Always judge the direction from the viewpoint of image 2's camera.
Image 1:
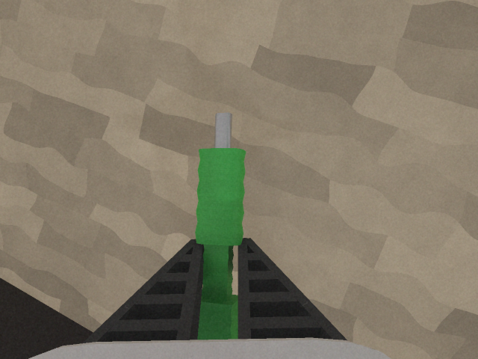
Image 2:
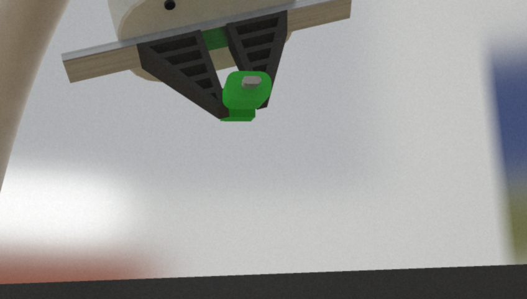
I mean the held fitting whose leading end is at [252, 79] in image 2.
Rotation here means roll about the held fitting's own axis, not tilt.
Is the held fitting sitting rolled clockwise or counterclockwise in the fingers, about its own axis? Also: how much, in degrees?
clockwise, 15°
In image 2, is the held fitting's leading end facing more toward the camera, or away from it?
toward
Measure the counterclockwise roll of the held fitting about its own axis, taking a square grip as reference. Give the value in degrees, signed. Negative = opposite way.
-15
